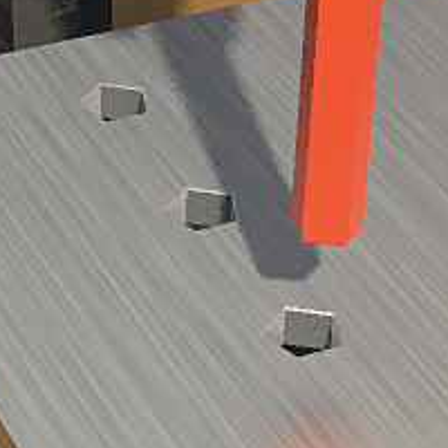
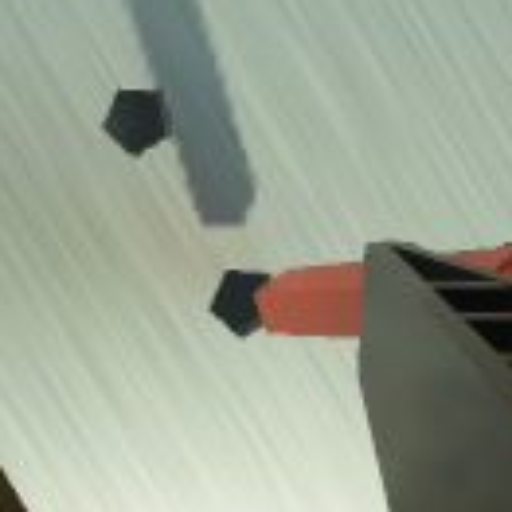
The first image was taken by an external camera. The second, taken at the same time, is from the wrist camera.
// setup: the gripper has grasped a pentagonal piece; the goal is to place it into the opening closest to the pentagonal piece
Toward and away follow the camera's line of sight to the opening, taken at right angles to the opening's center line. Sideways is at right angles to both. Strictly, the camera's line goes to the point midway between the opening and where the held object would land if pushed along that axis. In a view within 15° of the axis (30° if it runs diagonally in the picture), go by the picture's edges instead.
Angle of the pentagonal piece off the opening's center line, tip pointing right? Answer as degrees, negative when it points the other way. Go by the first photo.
0
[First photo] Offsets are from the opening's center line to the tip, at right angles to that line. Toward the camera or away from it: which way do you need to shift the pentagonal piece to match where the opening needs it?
Toward
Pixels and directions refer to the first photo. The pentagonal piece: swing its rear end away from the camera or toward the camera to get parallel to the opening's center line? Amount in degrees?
toward, 7°
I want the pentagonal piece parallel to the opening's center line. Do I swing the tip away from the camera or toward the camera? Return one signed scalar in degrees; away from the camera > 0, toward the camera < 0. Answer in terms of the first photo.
7
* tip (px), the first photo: [325, 232]
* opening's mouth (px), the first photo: [304, 331]
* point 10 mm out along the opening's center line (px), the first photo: [308, 265]
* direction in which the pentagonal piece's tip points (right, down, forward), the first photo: [-0.05, 0.89, 0.45]
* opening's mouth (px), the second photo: [245, 301]
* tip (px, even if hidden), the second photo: [286, 304]
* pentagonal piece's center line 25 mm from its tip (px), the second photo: [347, 303]
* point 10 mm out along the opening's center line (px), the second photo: [263, 309]
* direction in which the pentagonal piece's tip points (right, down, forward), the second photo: [-0.01, 0.02, 1.00]
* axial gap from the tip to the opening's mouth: 14 mm
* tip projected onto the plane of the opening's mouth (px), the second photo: [258, 292]
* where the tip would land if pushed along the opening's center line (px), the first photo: [318, 326]
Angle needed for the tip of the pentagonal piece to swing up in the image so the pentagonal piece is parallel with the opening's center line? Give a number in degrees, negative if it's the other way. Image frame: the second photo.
6
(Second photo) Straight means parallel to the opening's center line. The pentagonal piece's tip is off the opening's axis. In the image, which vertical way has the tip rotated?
Down
